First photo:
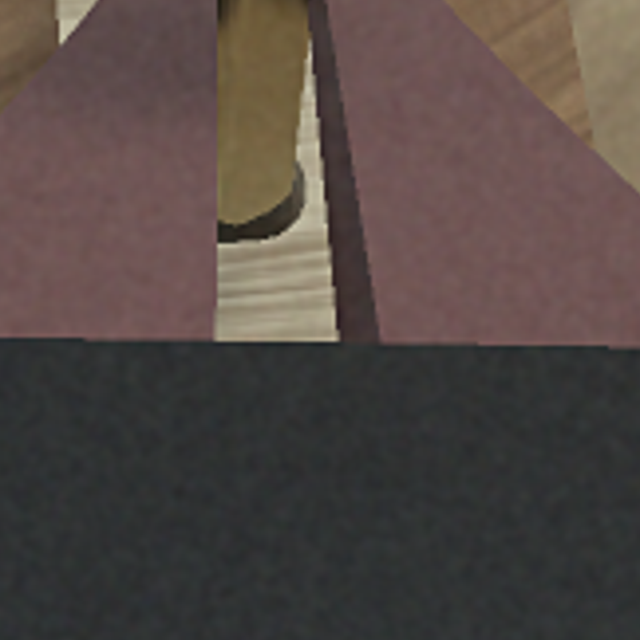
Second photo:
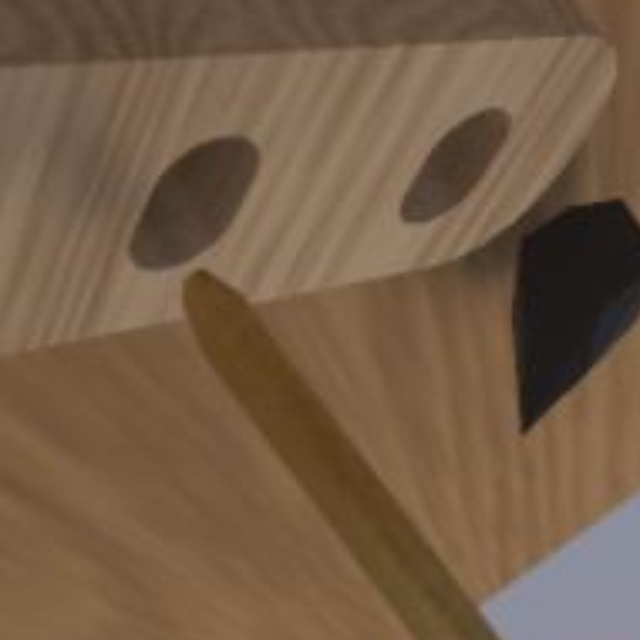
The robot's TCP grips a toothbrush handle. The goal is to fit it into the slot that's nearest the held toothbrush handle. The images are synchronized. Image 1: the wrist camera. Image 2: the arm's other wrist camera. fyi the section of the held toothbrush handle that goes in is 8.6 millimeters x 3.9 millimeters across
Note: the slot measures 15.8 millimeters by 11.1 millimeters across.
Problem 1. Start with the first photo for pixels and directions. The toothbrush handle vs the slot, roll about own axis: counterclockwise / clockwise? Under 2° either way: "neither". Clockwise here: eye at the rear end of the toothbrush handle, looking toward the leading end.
counterclockwise
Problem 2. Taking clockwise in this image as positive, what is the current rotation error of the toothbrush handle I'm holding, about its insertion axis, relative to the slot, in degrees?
-21°
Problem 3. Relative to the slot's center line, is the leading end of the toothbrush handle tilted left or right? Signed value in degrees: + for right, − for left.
0
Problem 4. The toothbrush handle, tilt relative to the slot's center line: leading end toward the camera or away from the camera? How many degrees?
toward, 1°
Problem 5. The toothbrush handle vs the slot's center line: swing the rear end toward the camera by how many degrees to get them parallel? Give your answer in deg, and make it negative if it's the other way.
1
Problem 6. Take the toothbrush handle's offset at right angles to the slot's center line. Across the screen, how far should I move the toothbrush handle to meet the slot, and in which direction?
2.1 mm to the left
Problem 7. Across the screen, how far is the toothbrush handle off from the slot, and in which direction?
2.1 mm to the right
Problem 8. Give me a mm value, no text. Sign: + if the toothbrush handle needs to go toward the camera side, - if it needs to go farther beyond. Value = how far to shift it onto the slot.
-4.0
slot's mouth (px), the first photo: (230, 191)
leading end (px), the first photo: (249, 207)
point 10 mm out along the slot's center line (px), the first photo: (231, 158)
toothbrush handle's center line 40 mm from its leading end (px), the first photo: (260, 42)
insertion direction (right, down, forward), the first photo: [0.00, 0.45, 0.90]
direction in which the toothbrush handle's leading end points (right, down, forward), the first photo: [0.01, 0.47, 0.89]
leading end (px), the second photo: (194, 288)
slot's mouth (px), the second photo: (194, 205)
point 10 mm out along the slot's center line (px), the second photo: (259, 296)
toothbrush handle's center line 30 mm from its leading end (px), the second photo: (404, 569)
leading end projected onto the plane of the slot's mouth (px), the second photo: (147, 223)
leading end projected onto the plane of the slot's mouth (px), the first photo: (248, 229)
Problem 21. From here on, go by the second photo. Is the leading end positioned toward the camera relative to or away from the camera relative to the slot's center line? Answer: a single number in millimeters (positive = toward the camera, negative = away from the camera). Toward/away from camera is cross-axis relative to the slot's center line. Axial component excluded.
1.9
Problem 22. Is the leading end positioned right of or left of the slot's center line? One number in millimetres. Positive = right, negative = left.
-4.1
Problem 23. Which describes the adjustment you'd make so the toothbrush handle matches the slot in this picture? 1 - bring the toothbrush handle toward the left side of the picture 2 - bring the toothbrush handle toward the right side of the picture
2
